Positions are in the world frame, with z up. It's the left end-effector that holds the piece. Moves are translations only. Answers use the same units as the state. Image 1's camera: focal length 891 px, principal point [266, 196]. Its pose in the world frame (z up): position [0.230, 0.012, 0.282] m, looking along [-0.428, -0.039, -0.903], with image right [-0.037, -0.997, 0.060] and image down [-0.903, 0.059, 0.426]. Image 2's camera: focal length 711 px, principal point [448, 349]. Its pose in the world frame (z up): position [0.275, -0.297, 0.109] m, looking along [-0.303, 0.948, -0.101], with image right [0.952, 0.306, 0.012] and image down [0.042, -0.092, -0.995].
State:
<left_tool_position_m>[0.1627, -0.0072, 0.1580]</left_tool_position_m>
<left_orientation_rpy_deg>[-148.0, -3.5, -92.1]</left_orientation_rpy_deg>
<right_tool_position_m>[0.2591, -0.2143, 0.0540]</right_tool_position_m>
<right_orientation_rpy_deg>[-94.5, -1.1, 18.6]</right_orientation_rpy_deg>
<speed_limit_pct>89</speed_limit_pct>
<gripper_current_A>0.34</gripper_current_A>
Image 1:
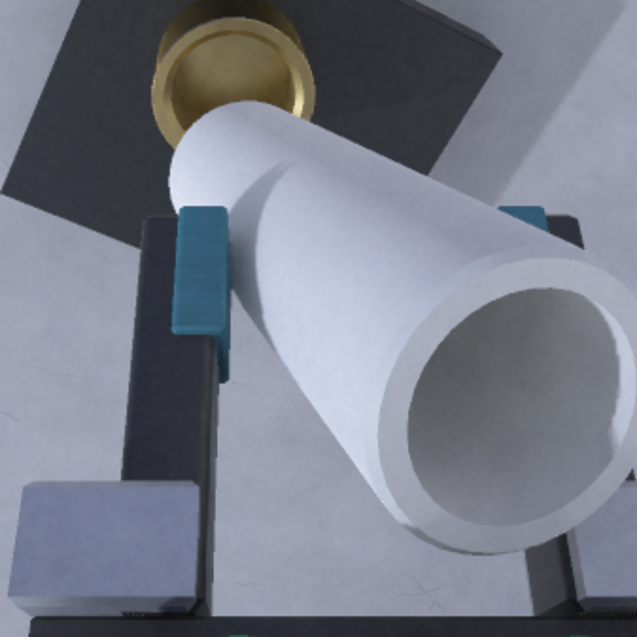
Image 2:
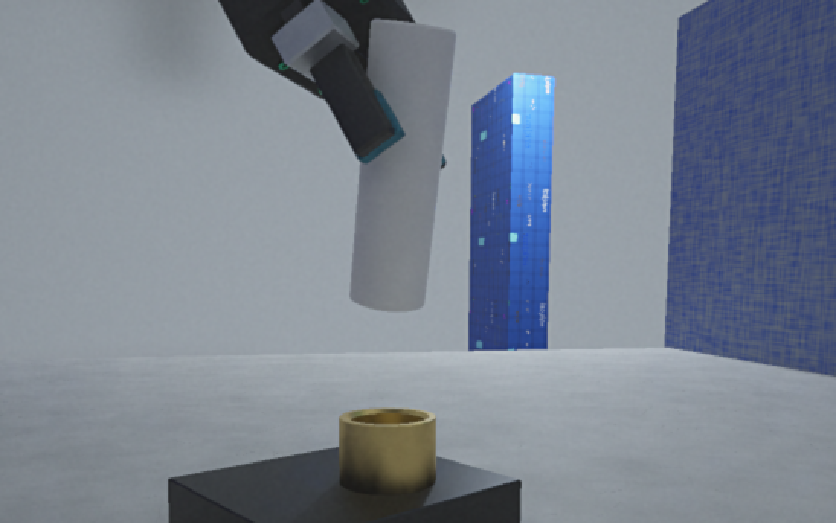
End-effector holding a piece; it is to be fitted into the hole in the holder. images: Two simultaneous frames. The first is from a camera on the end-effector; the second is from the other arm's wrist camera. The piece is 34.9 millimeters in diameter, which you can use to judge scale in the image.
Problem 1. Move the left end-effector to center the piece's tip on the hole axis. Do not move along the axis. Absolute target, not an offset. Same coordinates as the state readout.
[0.1627, -0.0060, 0.1580]
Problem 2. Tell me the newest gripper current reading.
0.34 A
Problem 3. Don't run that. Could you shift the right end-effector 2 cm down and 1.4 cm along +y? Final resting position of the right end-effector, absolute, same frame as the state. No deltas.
[0.2591, -0.2003, 0.0340]
